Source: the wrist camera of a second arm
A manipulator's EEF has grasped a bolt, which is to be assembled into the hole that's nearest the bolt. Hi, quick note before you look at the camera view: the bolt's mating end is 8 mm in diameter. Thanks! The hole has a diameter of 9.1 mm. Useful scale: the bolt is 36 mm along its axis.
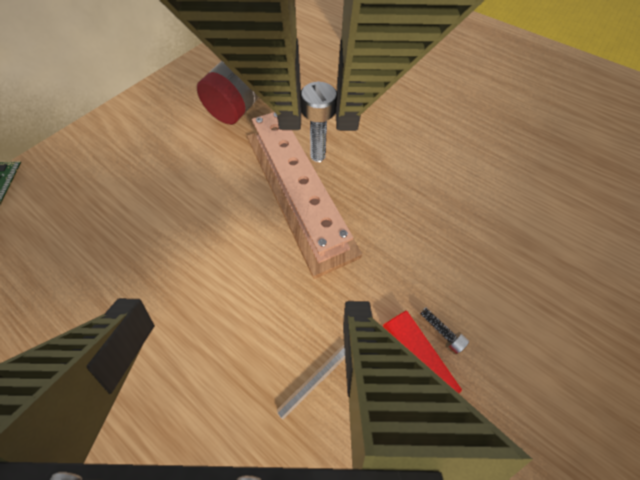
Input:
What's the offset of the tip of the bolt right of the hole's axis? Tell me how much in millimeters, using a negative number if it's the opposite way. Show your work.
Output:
Tip at (318, 156), hole at (326, 222)
Gap along the axis ≈ 70.9 mm
Pushed straight in, it lands at (317, 222)
Its miss has a component of 9.1 px left
Scale that way ≈ 1.31 px/mm
Offset = 9.1 / 1.31 = 6.9 mm
=> -6.9

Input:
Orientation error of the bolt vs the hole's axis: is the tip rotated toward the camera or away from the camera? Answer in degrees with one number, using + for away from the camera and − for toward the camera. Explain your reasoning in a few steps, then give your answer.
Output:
Tip at (318, 156)
30 mm back along its center line: (318, 105)
If it were straight, that would be at (318, 105)
The difference has a component of 0.0 px toward the camera
At about 1.66 px/mm, that's 0.0 / 1.66 = 0.0 mm
Its back end leans asin(0.0 / 30) = 0° that way
=> 0

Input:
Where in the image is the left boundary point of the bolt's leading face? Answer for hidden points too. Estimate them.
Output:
(310, 156)

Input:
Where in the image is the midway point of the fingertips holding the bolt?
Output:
(318, 117)

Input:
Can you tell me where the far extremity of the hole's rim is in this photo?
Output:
(326, 217)

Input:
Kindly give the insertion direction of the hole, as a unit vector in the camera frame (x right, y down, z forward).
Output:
[-0.01, 0.42, 0.91]

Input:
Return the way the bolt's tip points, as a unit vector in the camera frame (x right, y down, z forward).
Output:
[-0.01, 0.42, 0.91]

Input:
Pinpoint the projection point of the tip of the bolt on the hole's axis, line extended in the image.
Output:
(331, 156)
